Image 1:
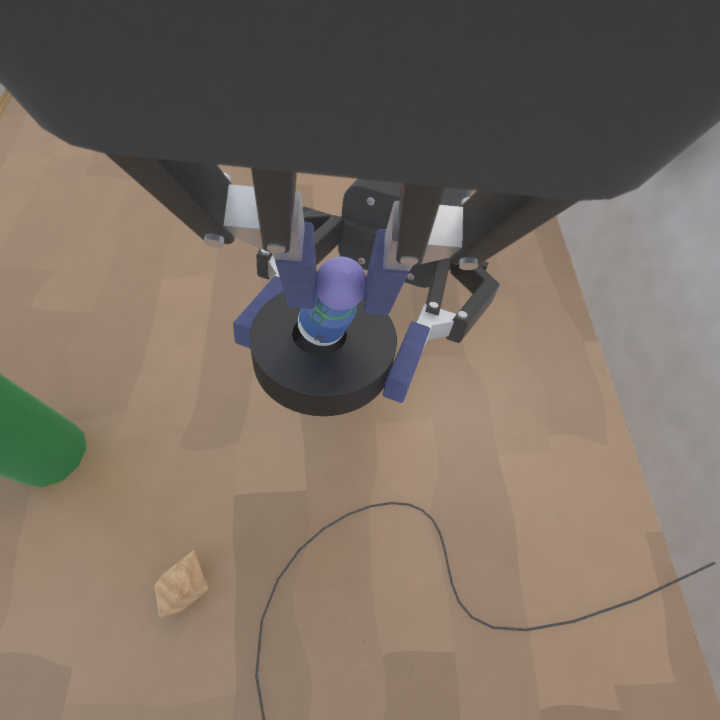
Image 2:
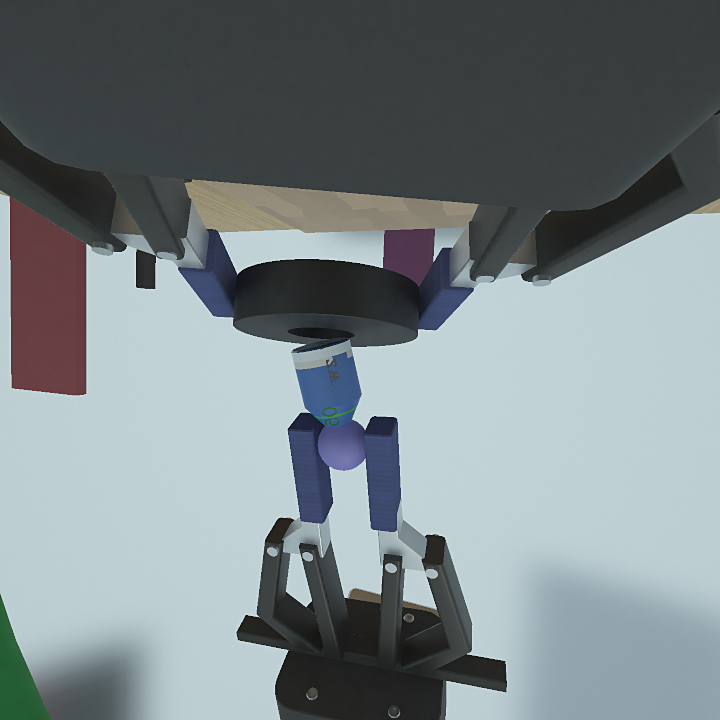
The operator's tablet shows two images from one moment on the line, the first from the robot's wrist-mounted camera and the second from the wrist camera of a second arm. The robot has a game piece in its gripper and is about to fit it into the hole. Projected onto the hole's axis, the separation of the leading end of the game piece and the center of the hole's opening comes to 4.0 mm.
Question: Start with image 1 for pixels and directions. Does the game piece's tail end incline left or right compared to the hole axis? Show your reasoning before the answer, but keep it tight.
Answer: Leading end at [321, 323]
30 mm back along its center line: [336, 292]
If it were straight, that would be at [323, 269]
The difference has a component of 13.6 px right
At about 2.69 px/mm, that's 13.6 / 2.69 = 5.1 mm
Its tail end leans asin(5.1 / 30) = 10° that way, so its leading end points left
Final answer: right

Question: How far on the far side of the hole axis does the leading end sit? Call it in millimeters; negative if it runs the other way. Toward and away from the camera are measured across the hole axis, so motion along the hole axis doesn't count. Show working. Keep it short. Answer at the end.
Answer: Image 1: leading end at [321, 323], hole at [319, 333]
Image 2: leading end at [320, 344], hole at [321, 333]
Let g be the gap along the axis, d the offset away from image 1's camera, and s the offset to the right in image 1
s ≈ 0.7 mm
In image 1 it looks 4.5 mm out along the axis: 0.66 g + 0.75 d = 4.5
In image 2 it looks 3.6 mm out along the axis: 0.99 g - 0.15 d - 0.06 s = 3.6
Solving: g = 4.0 mm, d = 2.4 mm
Final answer: 2.4

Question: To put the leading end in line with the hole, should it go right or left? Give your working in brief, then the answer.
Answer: Leading end at [321, 323], hole at [319, 333]
Gap along the axis ≈ 4.0 mm
Pushed straight in, it lands at [321, 329]
Its miss has a component of 1.7 px right
Scale that way ≈ 2.3 px/mm
Offset = 1.7 / 2.3 = 0.7 mm
Final answer: left

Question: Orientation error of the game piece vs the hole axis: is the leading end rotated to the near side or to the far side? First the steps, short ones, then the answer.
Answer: Leading end at [321, 323]
30 mm back along its center line: [336, 292]
If it were straight, that would be at [323, 269]
The difference has a component of 18.0 px to the near side
At about 1.83 px/mm, that's 18.0 / 1.83 = 9.8 mm
Its tail end leans asin(9.8 / 30) = 19° that way, so its leading end points to the far side
Final answer: far side
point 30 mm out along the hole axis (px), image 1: [321, 282]
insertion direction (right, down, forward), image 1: [-0.09, 0.61, 0.79]
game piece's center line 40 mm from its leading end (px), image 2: [345, 451]
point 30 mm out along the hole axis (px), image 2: [316, 419]
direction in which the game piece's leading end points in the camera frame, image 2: [-0.21, -0.96, -0.16]
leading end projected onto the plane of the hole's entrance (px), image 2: [320, 332]
